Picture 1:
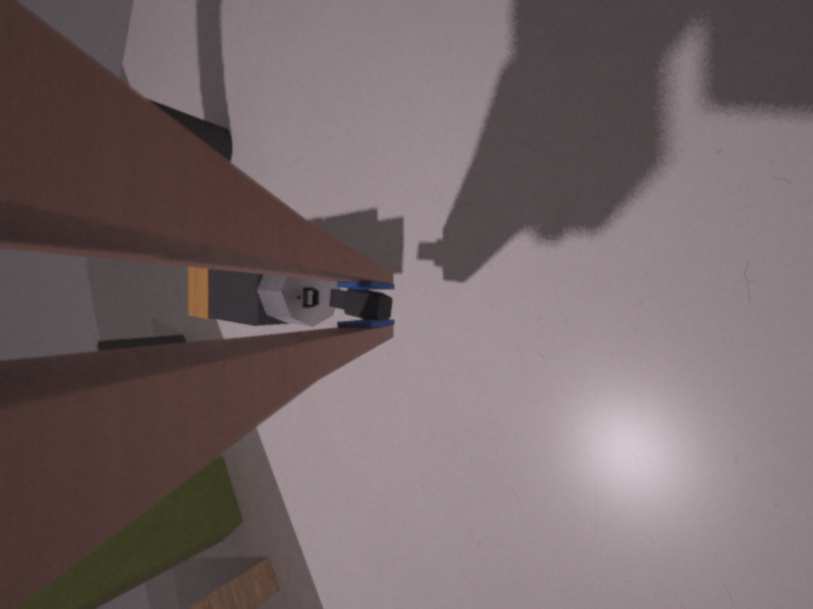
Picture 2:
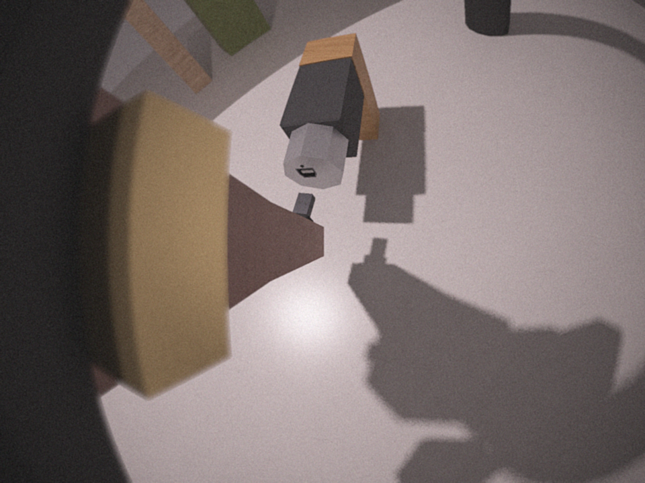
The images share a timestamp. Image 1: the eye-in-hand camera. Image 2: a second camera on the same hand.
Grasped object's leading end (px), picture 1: [335, 297]
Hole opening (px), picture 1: [311, 297]
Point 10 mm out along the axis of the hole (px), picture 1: [324, 298]
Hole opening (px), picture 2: [307, 172]
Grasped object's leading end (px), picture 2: [308, 196]
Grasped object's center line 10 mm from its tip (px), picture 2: [302, 213]
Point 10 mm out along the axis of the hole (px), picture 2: [303, 189]
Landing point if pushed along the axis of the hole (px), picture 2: [311, 178]
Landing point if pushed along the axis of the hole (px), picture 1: [321, 296]
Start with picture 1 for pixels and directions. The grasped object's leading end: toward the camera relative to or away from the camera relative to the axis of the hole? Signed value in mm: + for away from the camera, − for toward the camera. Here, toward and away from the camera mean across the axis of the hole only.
6
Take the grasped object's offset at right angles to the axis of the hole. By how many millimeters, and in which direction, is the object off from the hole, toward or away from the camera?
6 mm away from the camera
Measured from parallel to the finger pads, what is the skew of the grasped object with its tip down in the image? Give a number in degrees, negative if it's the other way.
-9
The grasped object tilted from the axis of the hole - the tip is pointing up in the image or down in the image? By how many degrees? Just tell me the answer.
Up, 6 deg
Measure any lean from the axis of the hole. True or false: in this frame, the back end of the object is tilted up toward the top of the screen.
False
